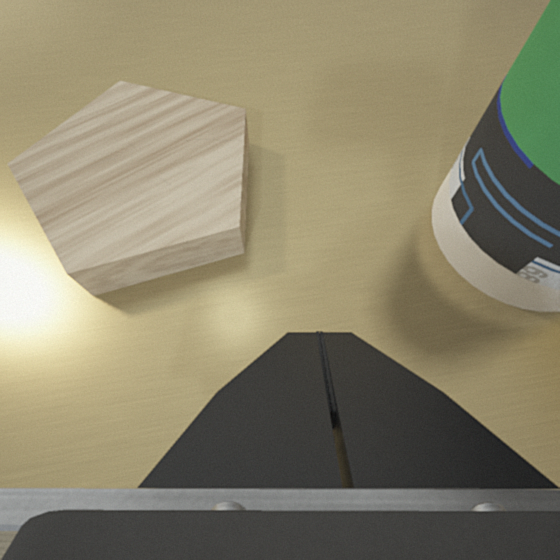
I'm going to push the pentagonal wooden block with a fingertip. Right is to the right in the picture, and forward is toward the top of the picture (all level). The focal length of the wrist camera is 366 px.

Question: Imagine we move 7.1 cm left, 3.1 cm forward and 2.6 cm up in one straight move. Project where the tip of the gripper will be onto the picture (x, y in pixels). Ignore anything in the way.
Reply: (32, 186)

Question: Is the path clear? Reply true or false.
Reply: true
